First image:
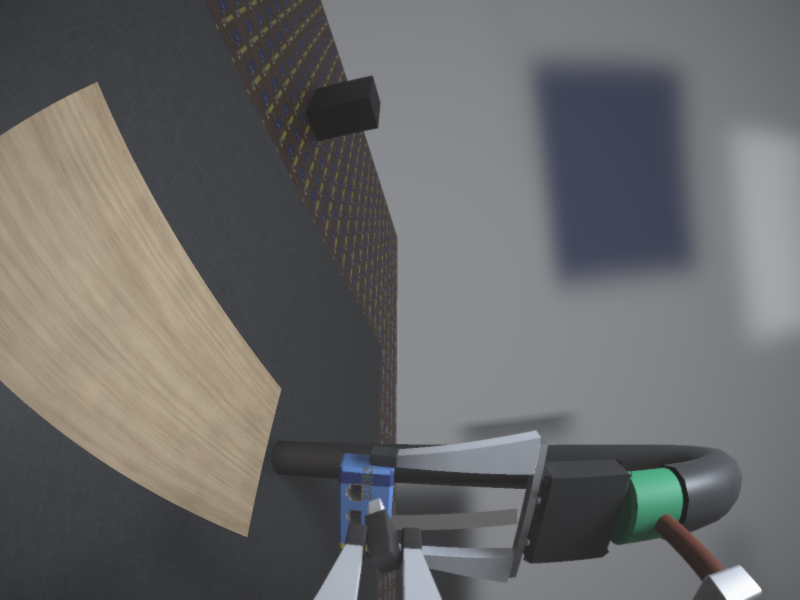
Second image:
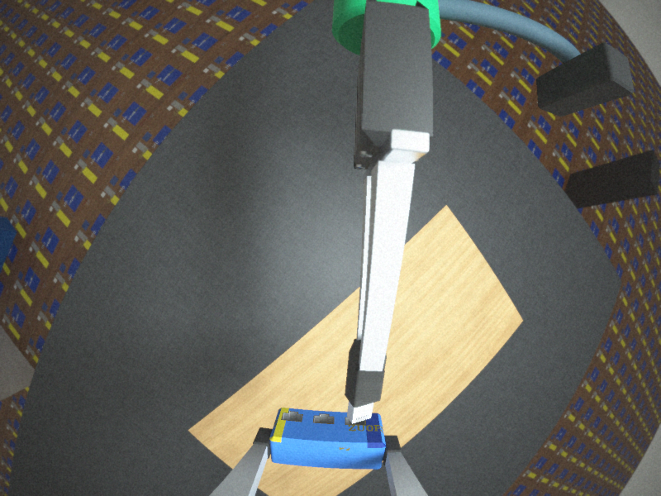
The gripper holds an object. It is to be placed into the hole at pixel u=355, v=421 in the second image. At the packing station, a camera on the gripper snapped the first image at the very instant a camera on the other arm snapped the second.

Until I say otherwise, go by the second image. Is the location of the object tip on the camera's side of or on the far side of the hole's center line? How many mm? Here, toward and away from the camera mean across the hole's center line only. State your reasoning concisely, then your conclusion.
The second image: tip at (358, 417), hole at (355, 421)
The first image: tip at (378, 507), hole at (356, 492)
Let g be the gap along the axis, d the offset away from the second image's camera, and s the offset to the right in the second image
s ≈ 1.7 mm
In the second image it looks 2.4 mm out along the axis: 0.77 g + 0.63 d = 2.4
In the first image it looks 13.9 mm across the axis (right is positive): -1.0 d - 0.03 s = 13.9
Solving: g = 14.5 mm, d = -14.0 mm
So: 14.0 mm to the camera's side

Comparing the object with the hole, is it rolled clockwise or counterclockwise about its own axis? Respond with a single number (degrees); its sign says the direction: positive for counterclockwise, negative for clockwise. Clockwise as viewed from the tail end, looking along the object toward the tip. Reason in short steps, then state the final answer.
Across its tip, its midline runs from (349, 420) to (368, 414)
Matched to the hole, that would run from (348, 417) to (369, 417)
So it's rolled about 25° counterclockwise
So: 25
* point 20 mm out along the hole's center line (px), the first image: (352, 510)
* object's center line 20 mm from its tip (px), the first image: (380, 527)
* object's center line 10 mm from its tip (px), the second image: (360, 404)
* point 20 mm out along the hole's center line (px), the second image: (358, 395)
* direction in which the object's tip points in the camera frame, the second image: [-0.05, 0.97, 0.25]
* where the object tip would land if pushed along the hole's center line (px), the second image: (356, 435)
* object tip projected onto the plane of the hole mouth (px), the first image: (379, 494)
